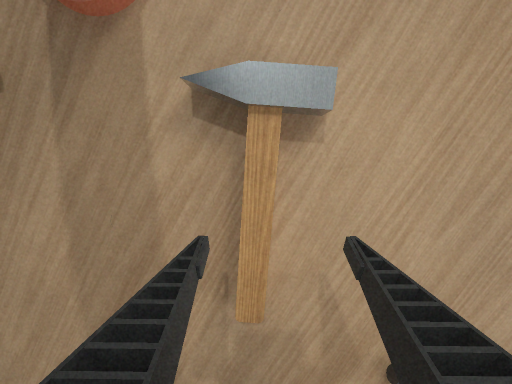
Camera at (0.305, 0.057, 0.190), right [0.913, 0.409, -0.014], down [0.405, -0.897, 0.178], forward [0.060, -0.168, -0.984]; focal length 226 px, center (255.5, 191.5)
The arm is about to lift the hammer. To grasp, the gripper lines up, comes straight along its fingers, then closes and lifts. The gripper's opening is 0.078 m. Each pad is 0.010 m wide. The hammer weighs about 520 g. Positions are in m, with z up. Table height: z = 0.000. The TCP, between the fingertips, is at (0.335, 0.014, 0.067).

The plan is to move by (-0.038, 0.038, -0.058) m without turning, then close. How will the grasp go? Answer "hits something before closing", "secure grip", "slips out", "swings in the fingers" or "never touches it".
swings in the fingers
